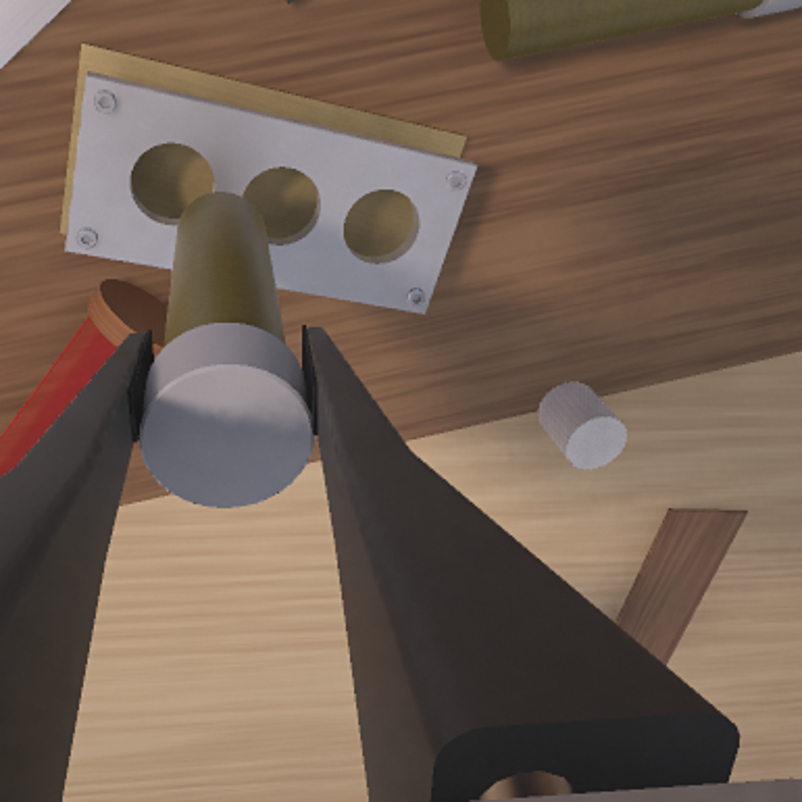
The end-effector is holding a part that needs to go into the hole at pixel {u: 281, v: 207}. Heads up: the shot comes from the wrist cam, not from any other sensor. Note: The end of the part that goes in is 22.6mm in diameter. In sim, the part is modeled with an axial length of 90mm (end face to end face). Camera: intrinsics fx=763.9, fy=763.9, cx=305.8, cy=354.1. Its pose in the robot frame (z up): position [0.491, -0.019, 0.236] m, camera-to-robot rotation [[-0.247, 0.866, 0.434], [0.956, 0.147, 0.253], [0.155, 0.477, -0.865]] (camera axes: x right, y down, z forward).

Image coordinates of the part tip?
(221, 235)

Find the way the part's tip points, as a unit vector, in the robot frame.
[-0.02, 0.05, -1.00]

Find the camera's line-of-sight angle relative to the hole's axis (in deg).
19

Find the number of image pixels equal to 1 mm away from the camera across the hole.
3.4

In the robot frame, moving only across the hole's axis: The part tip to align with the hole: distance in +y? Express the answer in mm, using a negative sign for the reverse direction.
17.7

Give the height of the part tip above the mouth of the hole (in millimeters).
22.8

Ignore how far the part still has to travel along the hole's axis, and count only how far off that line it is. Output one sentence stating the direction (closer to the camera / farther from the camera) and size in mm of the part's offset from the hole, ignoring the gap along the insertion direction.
The part is 5.1 mm closer to the camera.

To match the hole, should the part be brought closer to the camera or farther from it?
Farther

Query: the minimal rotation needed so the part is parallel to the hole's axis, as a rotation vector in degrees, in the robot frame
[-3, -1, 0]

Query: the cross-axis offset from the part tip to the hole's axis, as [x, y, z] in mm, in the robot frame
[-3.7, 17.7, 0.0]

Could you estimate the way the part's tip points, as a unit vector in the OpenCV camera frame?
[-0.11, -0.48, 0.87]

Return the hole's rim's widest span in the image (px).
81

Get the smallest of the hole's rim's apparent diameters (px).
77

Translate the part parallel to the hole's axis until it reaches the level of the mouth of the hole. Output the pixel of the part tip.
(217, 207)

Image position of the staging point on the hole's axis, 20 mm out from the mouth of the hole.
(290, 231)

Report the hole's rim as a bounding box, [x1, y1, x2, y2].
[240, 167, 320, 245]

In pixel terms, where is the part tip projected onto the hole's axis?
(292, 234)

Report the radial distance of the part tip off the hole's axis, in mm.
18.1
